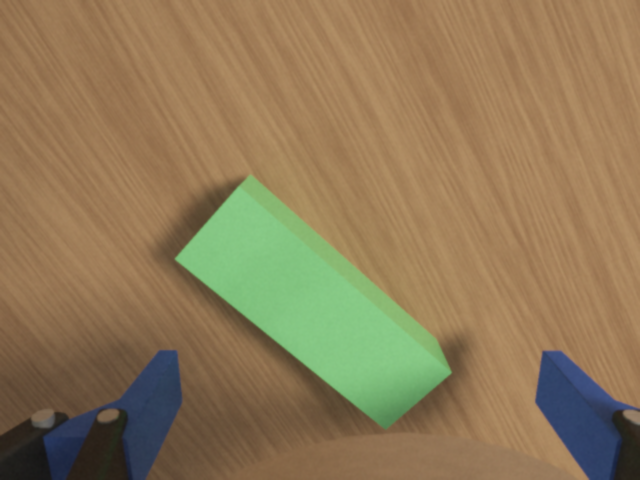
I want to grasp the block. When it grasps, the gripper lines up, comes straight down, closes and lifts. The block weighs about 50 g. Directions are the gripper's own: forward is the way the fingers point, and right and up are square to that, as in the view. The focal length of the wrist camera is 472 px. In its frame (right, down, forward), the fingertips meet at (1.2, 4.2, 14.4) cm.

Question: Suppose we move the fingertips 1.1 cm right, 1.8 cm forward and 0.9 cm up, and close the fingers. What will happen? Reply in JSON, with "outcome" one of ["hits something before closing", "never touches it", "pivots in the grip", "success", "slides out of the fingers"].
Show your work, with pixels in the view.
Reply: Open fingertips: (225, 324) and (551, 324)
Their height above the table: 1.0 cm
Way in: clear.
The fingers overlap it by 1.2 cm from their tips.
Width at the pads: 5.5 cm
Once gripped, the pads press on it head-on.
Weight: about 50 g
Center of mass: (318, 303), 1.2 cm horizontally from the middle of where it's gripped
The pads can hold that.
Answer: {"outcome": "success"}
